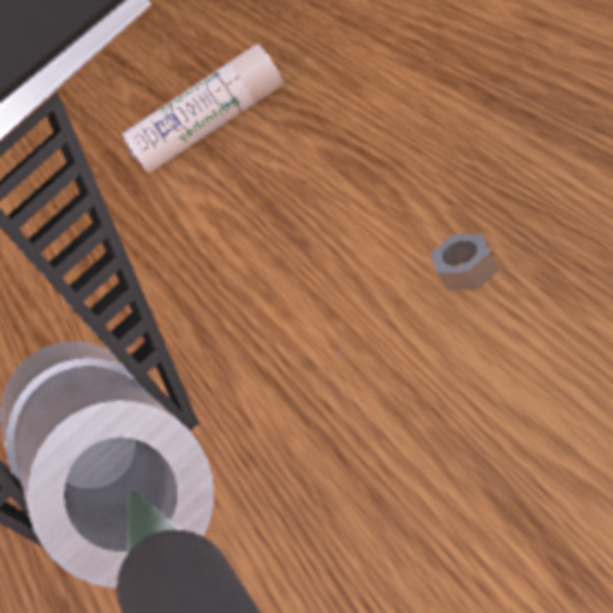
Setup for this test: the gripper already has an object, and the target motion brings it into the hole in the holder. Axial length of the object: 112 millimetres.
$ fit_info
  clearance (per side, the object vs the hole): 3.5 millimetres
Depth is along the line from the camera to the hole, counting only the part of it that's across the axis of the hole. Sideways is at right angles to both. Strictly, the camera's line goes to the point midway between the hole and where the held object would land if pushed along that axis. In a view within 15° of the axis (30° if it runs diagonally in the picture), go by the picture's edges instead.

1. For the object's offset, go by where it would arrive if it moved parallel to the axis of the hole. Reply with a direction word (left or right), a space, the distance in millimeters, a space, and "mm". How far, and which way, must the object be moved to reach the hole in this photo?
left 1.5 mm
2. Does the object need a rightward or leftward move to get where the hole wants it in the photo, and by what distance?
Leftward, 1.5 mm
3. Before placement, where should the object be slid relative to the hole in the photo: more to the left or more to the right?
It should be slid more to the left.
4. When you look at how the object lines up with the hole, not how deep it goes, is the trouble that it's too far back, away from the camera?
Yes
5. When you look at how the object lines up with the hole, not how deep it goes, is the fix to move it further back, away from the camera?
No
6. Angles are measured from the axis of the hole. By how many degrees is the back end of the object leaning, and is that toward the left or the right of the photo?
2°, toward the left.
